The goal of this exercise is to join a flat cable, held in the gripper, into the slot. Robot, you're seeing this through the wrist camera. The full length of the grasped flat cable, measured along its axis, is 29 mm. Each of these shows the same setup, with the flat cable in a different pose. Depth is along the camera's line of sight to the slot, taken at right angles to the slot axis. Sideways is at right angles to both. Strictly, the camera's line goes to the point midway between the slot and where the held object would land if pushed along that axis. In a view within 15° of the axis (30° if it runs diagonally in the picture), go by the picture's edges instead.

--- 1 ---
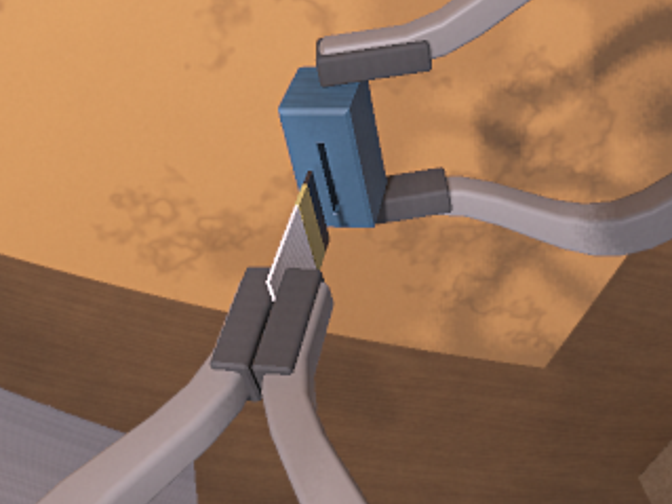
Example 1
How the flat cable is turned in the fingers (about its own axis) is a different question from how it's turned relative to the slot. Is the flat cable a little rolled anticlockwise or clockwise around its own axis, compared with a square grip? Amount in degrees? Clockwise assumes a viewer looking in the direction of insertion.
0°
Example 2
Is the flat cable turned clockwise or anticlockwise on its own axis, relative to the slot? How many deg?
0°
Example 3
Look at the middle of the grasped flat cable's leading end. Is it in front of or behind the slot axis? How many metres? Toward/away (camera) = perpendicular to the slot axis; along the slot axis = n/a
0.0000 m
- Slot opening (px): (328, 180)
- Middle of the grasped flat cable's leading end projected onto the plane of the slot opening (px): (328, 180)
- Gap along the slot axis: 0.0079 m

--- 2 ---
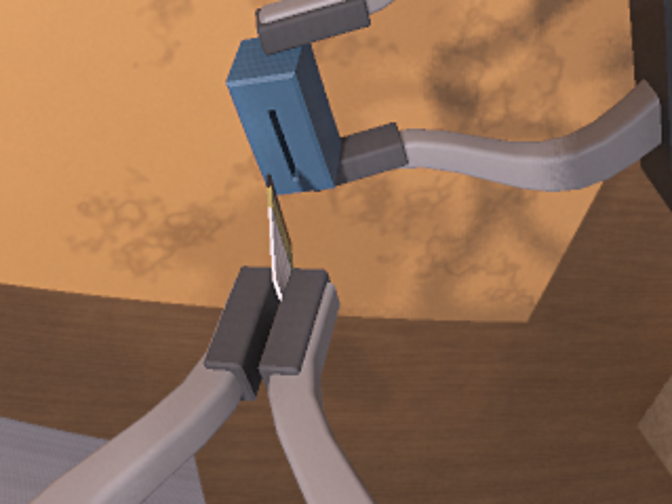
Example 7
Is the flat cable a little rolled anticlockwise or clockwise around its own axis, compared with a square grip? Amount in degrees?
0°
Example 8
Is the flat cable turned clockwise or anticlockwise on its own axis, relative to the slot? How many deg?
4° clockwise
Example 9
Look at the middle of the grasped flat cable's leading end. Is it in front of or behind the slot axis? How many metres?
0.0044 m behind
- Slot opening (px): (283, 146)
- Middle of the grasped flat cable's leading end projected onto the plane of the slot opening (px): (288, 164)
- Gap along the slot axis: 0.0134 m

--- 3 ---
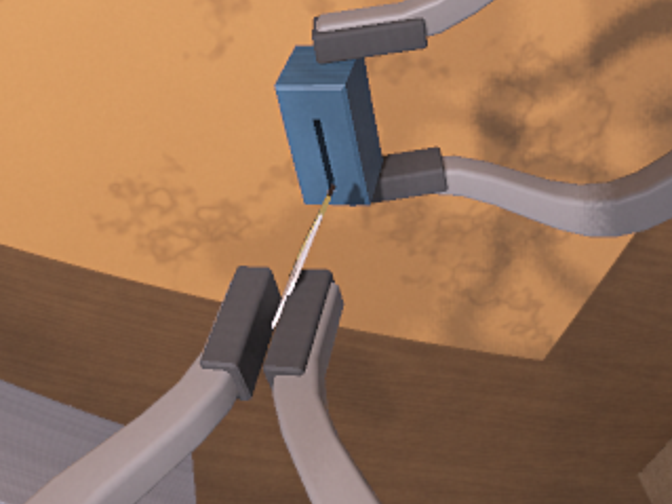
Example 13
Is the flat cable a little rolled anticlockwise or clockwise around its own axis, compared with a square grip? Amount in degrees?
31° clockwise
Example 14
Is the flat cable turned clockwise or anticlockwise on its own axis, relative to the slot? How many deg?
32° clockwise
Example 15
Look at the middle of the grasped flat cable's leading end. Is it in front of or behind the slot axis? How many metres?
0.0050 m behind
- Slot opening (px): (324, 156)
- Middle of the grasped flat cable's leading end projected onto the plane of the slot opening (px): (331, 179)
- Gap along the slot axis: 0.0115 m

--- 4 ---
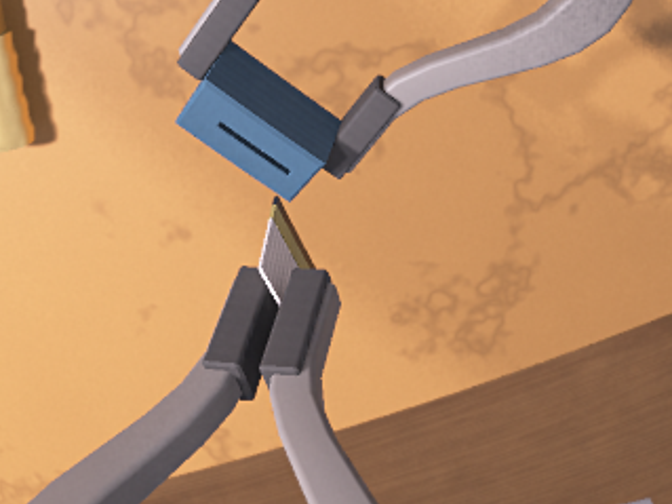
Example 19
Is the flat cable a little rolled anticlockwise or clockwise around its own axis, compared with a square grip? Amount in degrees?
18° anticlockwise
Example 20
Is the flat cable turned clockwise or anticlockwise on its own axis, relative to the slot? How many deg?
30° clockwise
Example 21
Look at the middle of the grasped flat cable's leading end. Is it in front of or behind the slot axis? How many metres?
0.0038 m behind
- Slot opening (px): (254, 149)
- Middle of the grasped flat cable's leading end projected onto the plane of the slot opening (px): (310, 190)
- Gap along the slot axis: 0.0130 m

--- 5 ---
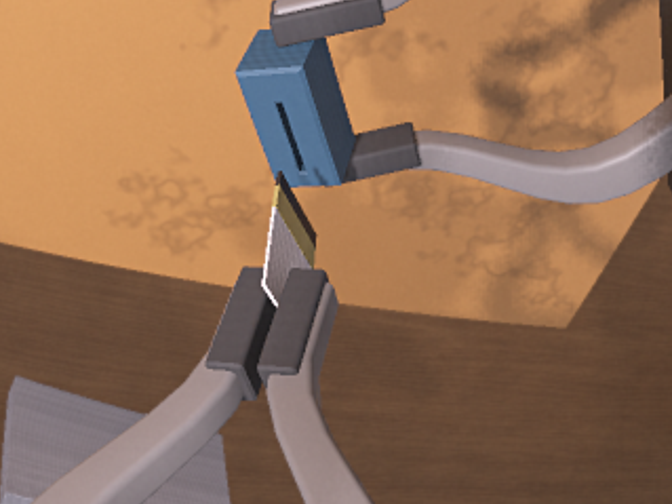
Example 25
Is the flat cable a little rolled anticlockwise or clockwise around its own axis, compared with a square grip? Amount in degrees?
11° anticlockwise
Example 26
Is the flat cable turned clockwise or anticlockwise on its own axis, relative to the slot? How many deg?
7° anticlockwise
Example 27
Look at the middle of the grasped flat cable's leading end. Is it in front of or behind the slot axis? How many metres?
0.0032 m behind
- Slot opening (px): (290, 139)
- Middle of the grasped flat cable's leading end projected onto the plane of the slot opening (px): (312, 160)
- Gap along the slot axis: 0.0130 m

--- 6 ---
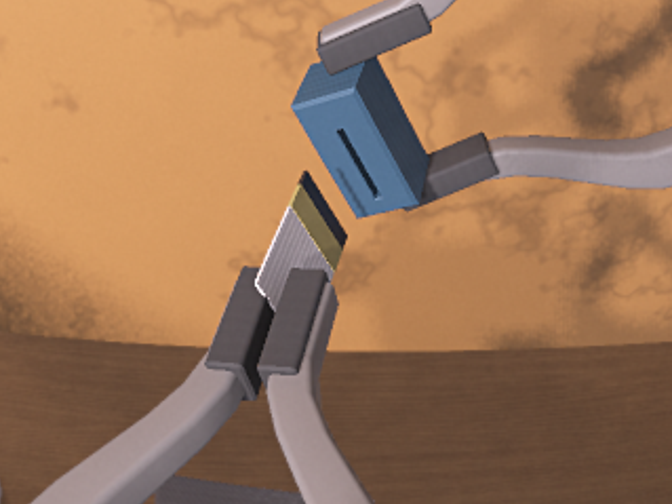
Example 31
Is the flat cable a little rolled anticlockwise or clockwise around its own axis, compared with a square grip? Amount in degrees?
16° anticlockwise
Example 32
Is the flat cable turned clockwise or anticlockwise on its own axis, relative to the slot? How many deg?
0°
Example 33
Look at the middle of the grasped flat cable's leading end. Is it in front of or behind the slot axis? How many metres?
0.0035 m behind
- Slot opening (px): (359, 165)
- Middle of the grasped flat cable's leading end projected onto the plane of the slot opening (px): (337, 171)
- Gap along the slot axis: 0.0101 m

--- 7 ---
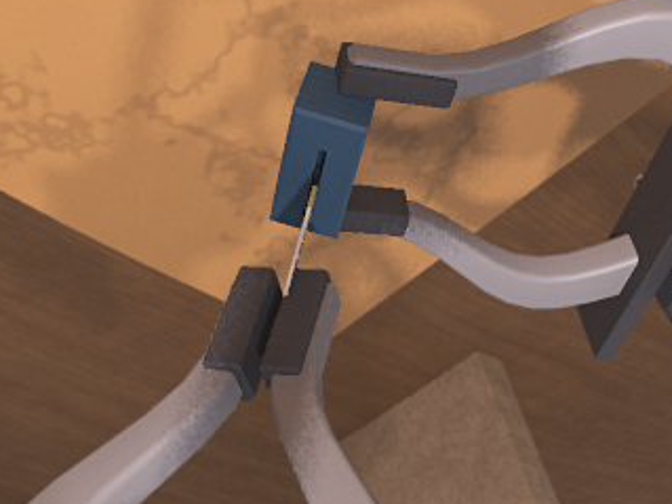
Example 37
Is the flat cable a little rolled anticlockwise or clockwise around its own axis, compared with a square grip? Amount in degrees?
23° clockwise
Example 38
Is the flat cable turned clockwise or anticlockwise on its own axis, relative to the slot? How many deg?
1° clockwise
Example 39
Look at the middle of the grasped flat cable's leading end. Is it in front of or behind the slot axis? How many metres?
0.0030 m behind
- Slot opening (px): (314, 185)
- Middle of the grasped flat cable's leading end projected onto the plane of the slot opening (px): (313, 197)
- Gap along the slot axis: 0.0021 m

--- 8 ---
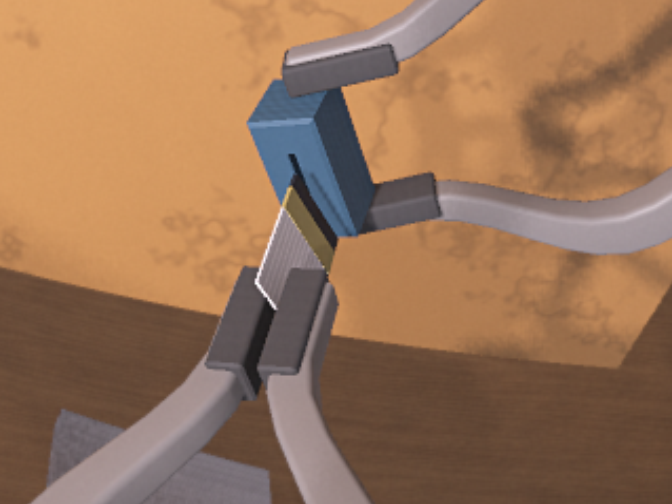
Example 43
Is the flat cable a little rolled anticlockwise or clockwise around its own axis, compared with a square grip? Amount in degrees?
17° anticlockwise
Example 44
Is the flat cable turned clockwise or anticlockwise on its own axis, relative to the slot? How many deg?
10° anticlockwise
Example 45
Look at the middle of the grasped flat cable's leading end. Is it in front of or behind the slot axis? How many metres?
0.0022 m in front
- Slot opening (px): (305, 190)
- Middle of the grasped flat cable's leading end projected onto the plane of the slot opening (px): (323, 190)
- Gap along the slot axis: 0.0050 m
